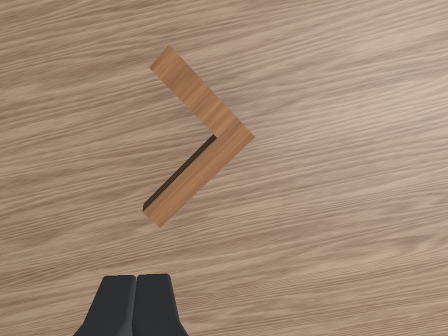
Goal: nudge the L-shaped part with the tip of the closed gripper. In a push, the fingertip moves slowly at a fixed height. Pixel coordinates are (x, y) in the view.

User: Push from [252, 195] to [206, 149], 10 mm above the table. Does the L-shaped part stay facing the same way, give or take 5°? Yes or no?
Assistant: Yes
